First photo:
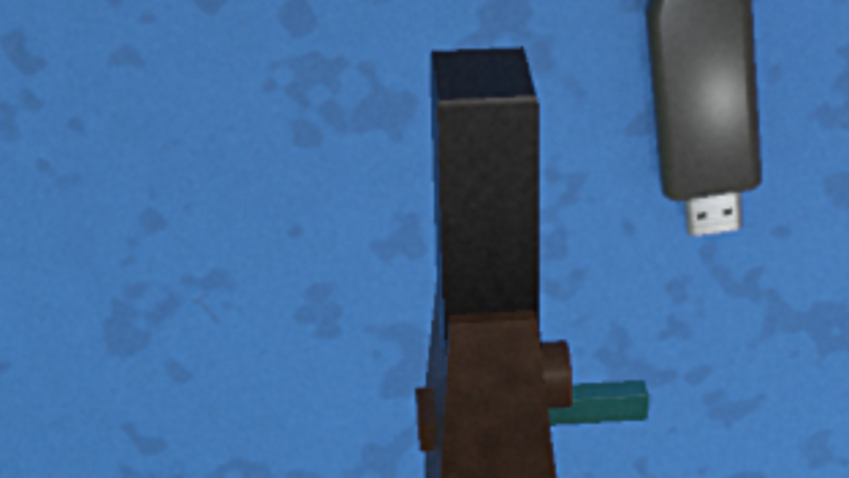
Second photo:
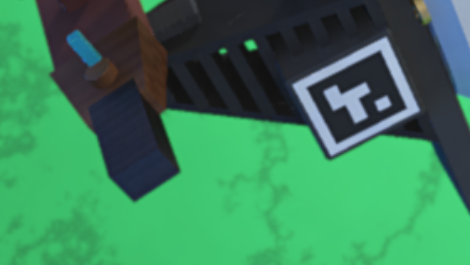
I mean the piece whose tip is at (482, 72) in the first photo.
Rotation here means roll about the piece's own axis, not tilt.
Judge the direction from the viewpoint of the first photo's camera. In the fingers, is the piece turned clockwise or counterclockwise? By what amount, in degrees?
Counterclockwise, 6°
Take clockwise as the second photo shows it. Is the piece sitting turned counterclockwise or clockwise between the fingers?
Counterclockwise
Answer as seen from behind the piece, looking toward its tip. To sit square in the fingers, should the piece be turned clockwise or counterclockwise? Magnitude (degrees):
Counterclockwise, 6°
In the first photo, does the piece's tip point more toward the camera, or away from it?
Toward
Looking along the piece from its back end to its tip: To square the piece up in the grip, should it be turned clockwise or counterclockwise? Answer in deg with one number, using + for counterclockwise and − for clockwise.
+6
